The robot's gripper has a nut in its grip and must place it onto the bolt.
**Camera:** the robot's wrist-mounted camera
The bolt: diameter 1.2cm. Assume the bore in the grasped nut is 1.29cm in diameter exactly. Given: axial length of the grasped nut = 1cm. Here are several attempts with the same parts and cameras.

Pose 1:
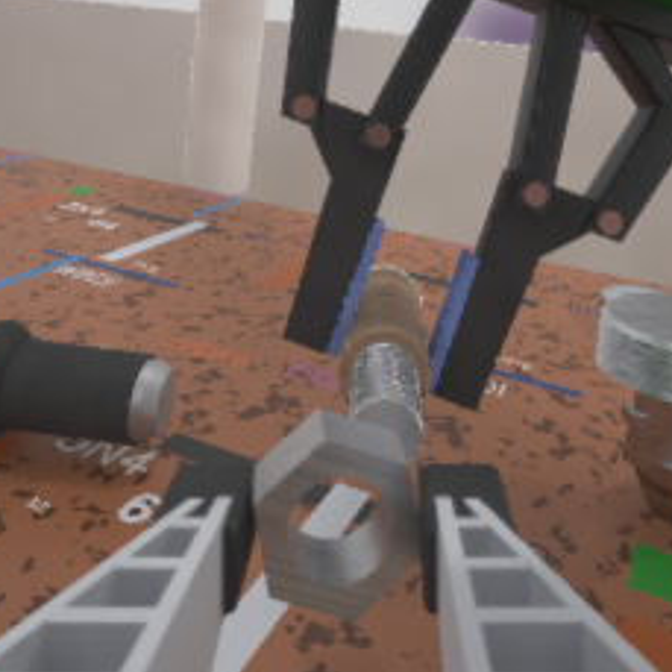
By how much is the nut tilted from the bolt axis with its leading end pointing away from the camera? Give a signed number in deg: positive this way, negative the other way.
1.3

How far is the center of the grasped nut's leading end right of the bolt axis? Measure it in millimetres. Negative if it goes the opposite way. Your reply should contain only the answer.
-7.0

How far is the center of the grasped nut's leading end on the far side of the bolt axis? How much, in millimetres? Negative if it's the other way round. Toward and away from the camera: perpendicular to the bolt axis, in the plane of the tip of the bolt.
3.1

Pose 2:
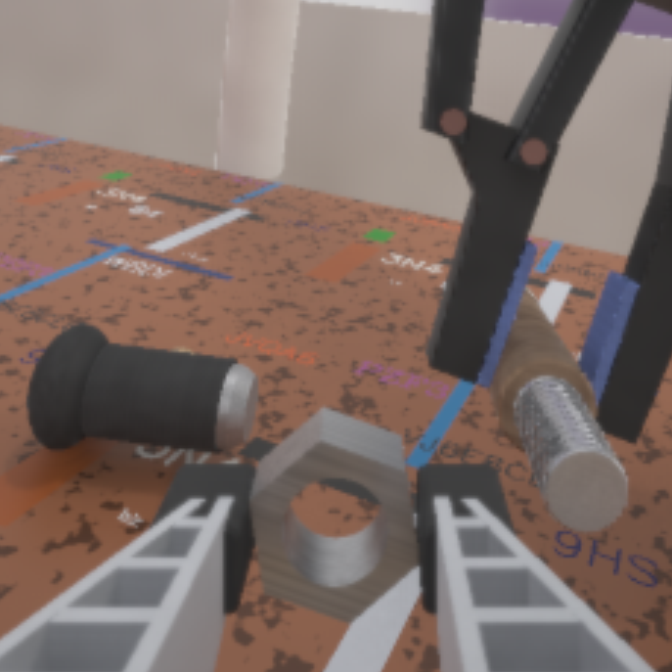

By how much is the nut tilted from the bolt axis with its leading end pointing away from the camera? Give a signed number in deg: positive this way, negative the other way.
1.5

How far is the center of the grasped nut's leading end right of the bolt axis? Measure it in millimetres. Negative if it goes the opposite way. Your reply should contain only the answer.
-32.9

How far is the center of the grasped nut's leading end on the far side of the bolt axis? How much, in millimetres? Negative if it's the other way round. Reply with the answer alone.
-6.9

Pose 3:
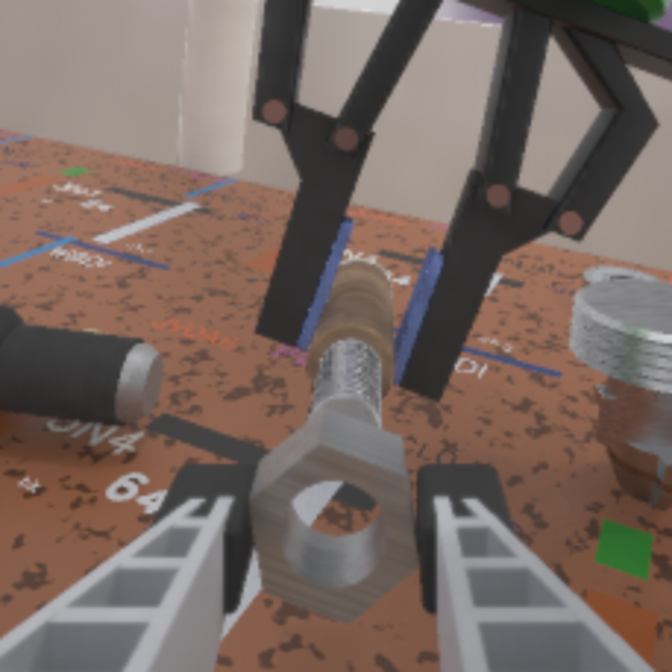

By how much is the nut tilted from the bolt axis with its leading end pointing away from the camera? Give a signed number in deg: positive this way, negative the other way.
0.0

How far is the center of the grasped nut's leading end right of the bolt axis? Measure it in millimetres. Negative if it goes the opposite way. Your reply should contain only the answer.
0.0

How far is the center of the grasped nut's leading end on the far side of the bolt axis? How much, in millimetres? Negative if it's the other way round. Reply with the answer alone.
0.0

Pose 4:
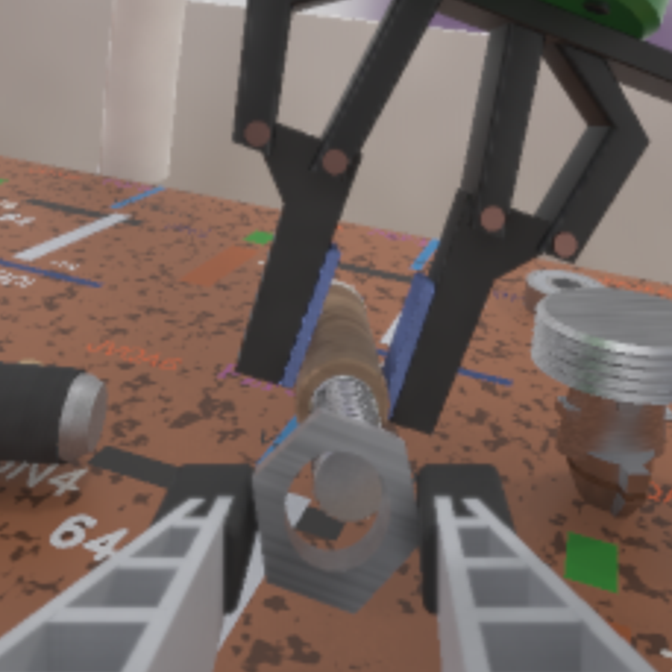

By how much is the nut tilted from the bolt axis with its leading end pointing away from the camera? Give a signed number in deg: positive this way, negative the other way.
19.8

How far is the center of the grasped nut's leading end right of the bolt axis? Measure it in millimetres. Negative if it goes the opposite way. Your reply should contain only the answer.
-2.9

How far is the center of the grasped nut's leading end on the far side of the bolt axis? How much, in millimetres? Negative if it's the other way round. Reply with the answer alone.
-2.9

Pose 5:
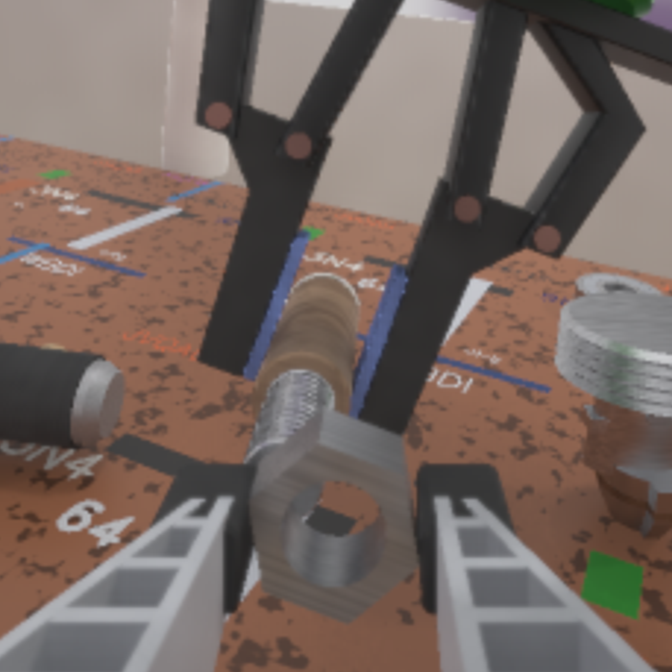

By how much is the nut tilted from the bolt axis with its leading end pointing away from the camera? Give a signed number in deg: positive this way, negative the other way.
0.1

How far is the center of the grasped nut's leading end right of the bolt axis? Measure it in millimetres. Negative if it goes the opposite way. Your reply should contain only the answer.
7.7

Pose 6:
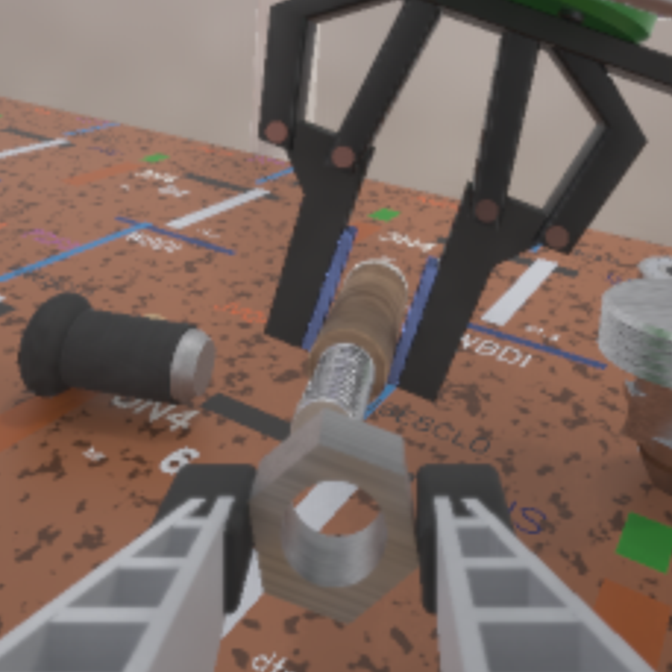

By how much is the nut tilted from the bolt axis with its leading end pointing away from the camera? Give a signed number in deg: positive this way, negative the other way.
3.9

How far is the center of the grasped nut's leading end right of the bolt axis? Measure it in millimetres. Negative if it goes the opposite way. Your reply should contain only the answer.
4.7

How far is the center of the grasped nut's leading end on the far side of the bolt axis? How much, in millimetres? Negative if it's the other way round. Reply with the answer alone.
-8.6

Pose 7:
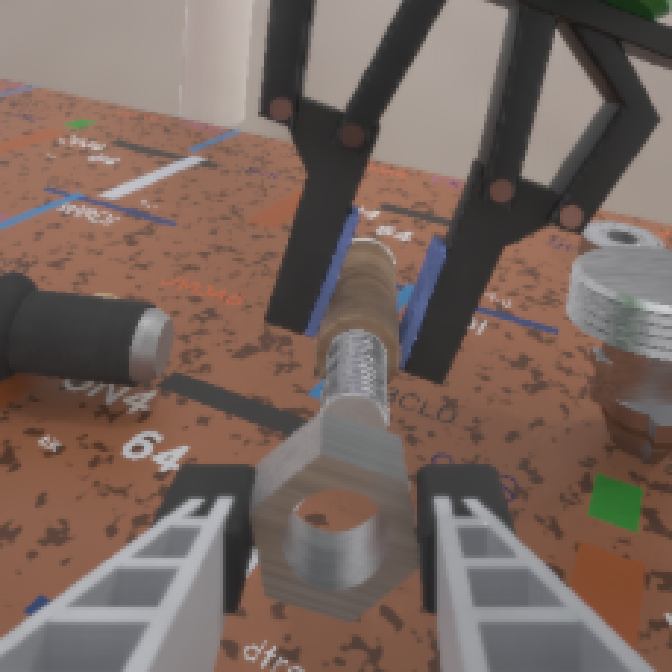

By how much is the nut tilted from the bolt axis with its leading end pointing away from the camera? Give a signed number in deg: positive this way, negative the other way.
0.0

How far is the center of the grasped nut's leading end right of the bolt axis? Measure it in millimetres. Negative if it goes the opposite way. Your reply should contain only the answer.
-1.6

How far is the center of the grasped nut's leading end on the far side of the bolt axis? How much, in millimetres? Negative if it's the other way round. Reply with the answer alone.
-3.9

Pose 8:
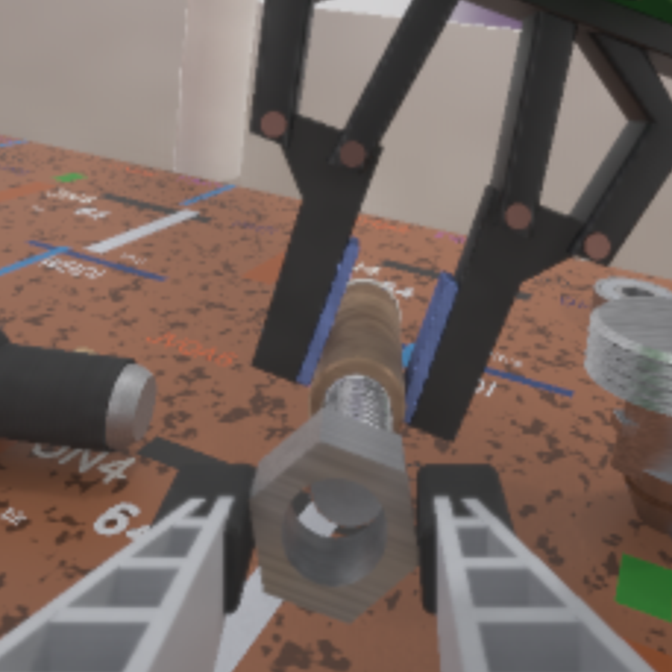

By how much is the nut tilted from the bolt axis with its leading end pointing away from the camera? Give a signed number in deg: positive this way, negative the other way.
1.6

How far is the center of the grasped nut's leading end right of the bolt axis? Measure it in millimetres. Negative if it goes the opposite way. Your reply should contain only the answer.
-1.8

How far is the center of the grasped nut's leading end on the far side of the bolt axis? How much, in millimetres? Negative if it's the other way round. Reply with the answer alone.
-1.1
